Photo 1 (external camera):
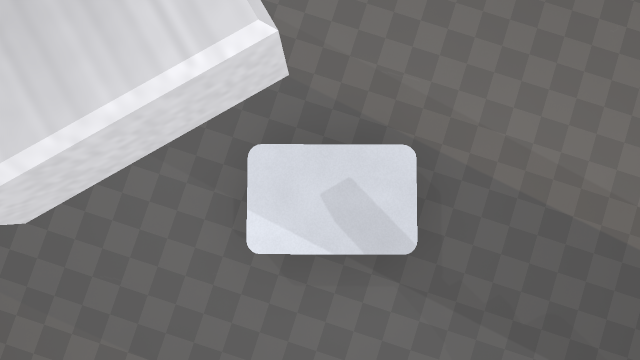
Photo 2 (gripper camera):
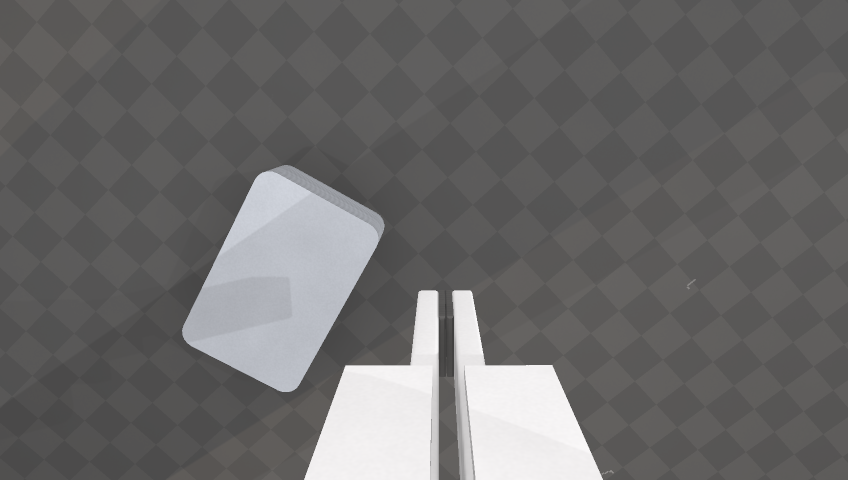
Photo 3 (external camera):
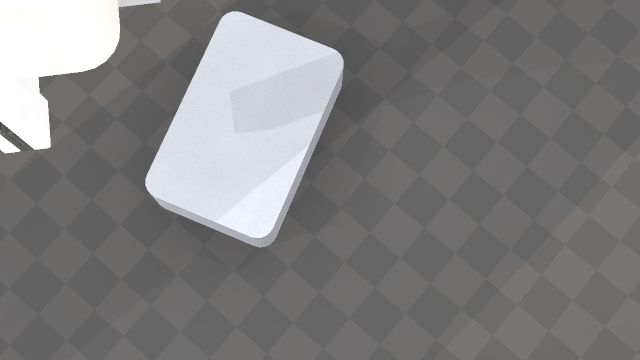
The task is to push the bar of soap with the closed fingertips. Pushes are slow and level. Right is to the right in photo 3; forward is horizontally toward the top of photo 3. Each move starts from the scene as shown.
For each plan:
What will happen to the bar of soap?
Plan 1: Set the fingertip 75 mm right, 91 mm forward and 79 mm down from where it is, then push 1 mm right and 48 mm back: It slides, and turns clockwise by about 10° (seen from above).
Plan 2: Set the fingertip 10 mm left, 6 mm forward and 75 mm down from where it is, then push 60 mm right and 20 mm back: It slides, and turns counterclockwise by about 30° (seen from above).
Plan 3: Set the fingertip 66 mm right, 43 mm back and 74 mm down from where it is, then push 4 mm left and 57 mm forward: It slides along with almost no turn.
